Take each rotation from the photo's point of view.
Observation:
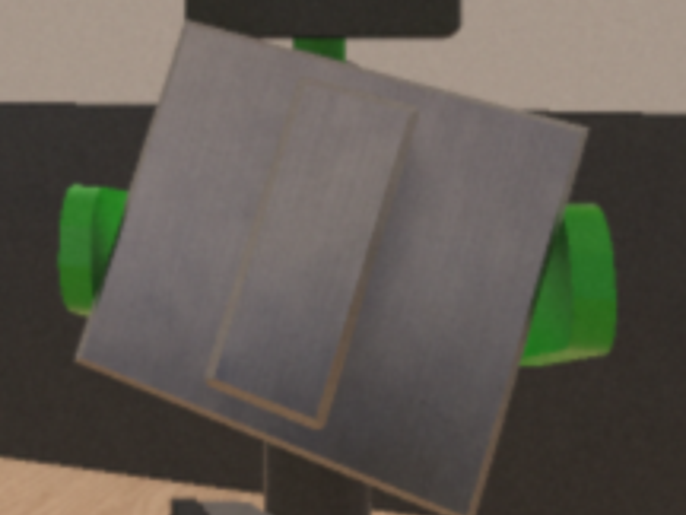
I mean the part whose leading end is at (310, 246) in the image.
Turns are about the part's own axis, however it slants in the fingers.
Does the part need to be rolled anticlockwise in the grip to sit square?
yes
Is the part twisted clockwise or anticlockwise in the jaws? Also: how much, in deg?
17° clockwise
